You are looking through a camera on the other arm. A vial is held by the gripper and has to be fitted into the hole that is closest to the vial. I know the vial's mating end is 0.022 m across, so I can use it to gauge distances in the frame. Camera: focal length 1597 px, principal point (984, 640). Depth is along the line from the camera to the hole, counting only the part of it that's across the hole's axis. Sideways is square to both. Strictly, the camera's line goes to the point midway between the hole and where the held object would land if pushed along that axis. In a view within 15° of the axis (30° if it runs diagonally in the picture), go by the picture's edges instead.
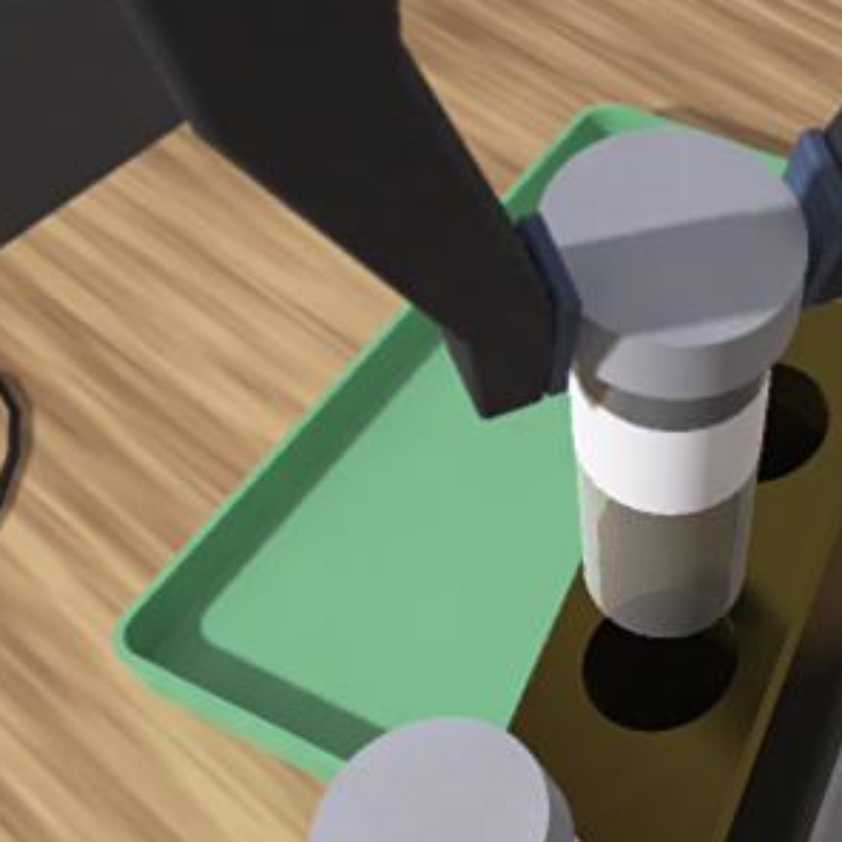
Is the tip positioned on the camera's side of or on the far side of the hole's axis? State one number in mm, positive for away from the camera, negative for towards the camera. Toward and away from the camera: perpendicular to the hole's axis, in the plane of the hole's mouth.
7.5

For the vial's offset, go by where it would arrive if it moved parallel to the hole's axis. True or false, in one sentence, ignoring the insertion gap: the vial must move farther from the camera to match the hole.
False, it must not move farther from the camera.

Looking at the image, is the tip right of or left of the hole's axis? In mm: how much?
6.4 mm right

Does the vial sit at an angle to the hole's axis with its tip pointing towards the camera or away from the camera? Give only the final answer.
Away

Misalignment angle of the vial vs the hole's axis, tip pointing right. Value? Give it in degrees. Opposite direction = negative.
-12

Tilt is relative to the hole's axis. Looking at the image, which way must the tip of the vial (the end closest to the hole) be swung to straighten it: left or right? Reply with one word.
right
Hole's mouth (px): (660, 659)
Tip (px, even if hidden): (664, 569)
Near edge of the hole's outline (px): (692, 721)
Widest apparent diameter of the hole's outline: 161 px
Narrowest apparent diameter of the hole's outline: 136 px
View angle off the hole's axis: 30 degrees
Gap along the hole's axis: 9.1 mm
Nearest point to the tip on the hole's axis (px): (644, 630)
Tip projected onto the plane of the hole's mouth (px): (680, 599)
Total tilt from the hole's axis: 15 degrees
